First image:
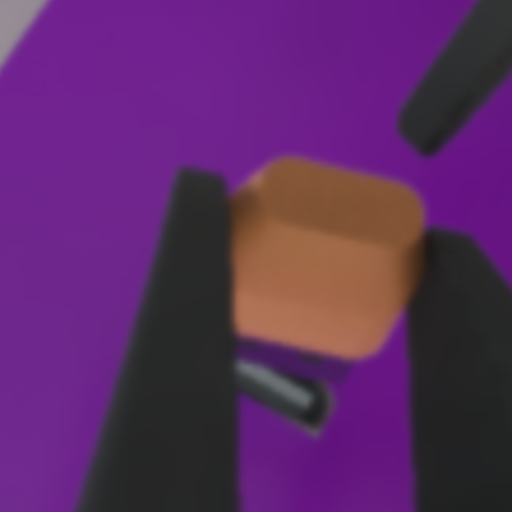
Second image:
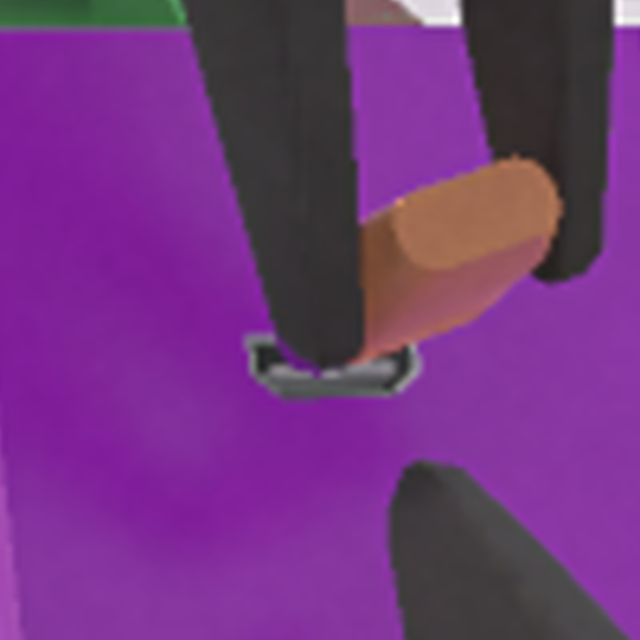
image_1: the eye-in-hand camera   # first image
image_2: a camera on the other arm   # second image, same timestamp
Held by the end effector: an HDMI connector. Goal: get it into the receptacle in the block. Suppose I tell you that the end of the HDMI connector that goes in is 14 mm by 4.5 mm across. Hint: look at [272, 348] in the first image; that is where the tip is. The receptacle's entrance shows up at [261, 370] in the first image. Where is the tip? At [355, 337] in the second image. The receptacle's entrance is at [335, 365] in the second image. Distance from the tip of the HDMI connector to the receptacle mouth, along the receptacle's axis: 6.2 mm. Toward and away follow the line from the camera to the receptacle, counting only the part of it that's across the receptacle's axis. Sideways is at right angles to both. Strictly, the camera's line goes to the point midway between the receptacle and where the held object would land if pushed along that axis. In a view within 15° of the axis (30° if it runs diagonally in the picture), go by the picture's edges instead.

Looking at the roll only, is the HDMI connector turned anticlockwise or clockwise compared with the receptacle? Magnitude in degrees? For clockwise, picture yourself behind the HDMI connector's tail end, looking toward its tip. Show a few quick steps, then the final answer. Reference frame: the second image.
Across its tip, its midline runs from [344, 314] to [366, 360]
Matched to the receptacle, that would run from [352, 312] to [359, 361]
So it's rolled about 18° anticlockwise
Final answer: 18 degrees anticlockwise
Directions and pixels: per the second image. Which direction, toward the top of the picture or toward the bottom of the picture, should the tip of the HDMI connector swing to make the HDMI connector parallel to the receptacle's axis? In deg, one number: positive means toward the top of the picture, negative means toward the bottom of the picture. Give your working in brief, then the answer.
Tip at [355, 337]
20 mm back along its center line: [438, 253]
If it were straight, that would be at [428, 233]
The difference has a component of 18.9 px toward the bottom of the picture
At about 11.48 px/mm, that's 18.9 / 11.48 = 1.6 mm
Its tail end leans asin(1.6 / 20) = 5° that way, so its tip points toward the top of the picture
Final answer: -5
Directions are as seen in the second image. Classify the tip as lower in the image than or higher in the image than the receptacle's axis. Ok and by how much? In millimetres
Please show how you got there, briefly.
Tip at [355, 337], receptacle at [335, 365]
Gap along the axis ≈ 6.2 mm
Pushed straight in, it lands at [335, 365]
Its miss has a component of 0.0 px toward the bottom of the picture
Scale that way ≈ 10.34 px/mm
Offset = 0.0 / 10.34 = 0.0 mm
Final answer: 0.0 mm
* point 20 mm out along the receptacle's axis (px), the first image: [302, 295]
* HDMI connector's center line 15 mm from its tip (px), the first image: [307, 276]
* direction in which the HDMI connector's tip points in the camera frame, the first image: [-0.24, 0.49, 0.84]
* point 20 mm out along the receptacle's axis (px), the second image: [404, 267]
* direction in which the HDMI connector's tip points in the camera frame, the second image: [-0.22, 0.32, 0.92]
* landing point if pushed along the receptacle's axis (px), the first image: [260, 370]
